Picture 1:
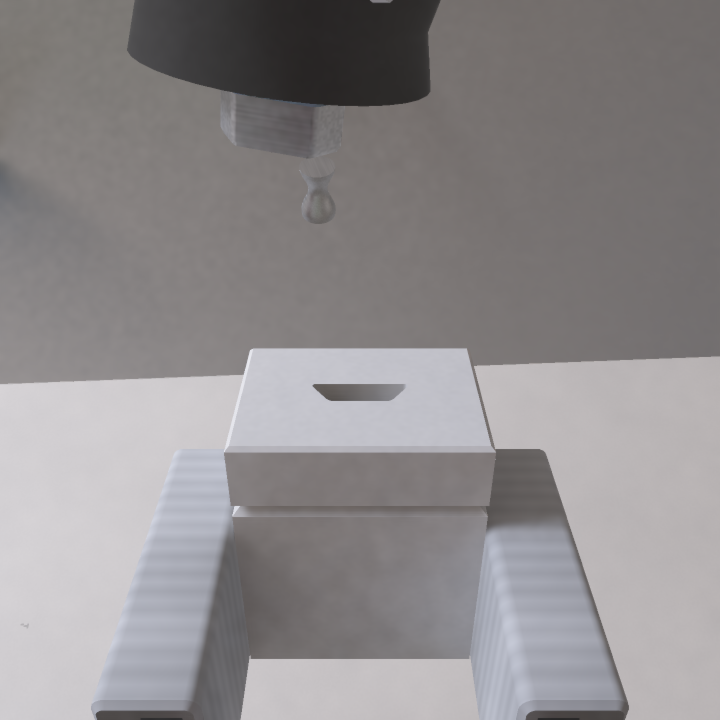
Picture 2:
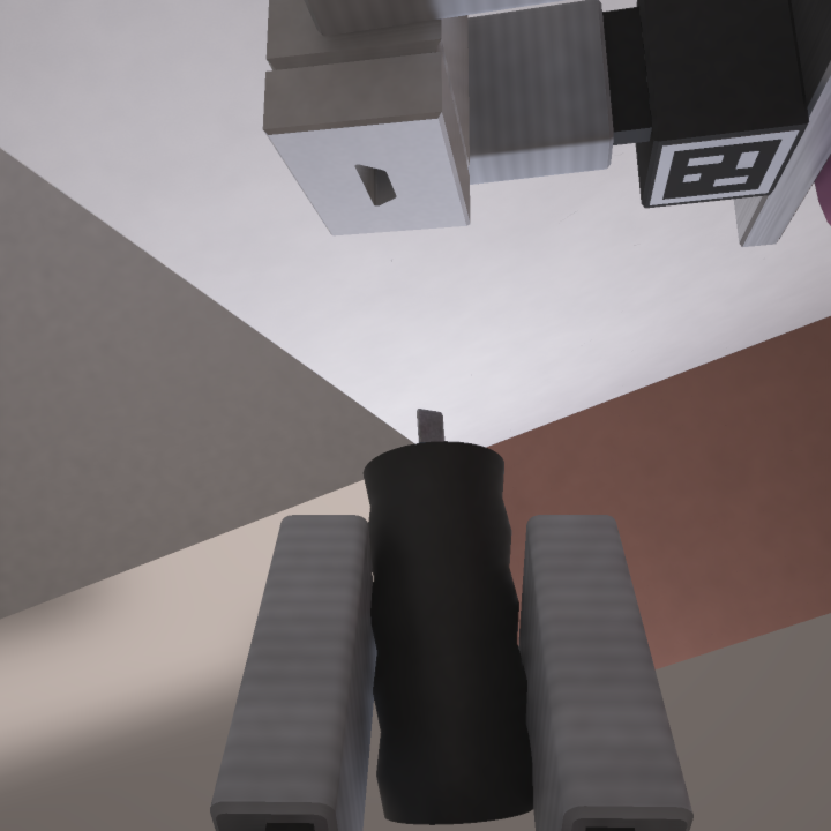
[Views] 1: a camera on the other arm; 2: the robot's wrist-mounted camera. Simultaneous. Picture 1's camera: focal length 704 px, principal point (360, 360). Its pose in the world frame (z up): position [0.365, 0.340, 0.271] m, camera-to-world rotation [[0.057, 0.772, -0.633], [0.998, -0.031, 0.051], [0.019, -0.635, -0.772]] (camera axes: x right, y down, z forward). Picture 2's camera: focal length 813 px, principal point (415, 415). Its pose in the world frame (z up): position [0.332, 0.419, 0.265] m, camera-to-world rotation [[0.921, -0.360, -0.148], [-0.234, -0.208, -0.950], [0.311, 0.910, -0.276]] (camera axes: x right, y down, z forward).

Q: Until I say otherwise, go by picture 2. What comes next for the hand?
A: Swing the gripped insert's back end 4 degrees left and 8 degrees away from the camera, pivoting on its tip. Twist it 8 degrees counterclockwise, as seen from its back end. Shift the gripped insert 6 mm left and 5 mm towards the camera. Then slide it straight in.
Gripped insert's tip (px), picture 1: (276, 146)
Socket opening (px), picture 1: (359, 392)
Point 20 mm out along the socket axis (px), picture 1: (359, 185)
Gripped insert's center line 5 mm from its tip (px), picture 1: (280, 73)
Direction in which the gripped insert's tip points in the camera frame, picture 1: [-0.12, 0.79, 0.60]
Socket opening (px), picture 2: (378, 185)
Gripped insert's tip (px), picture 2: (430, 421)
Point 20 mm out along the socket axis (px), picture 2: (375, 369)
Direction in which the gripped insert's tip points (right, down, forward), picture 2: [-0.06, -0.94, 0.34]
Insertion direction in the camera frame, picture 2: [0.00, -0.98, 0.21]
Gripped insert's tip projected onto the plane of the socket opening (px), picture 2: (430, 207)
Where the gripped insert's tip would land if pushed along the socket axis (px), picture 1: (293, 421)
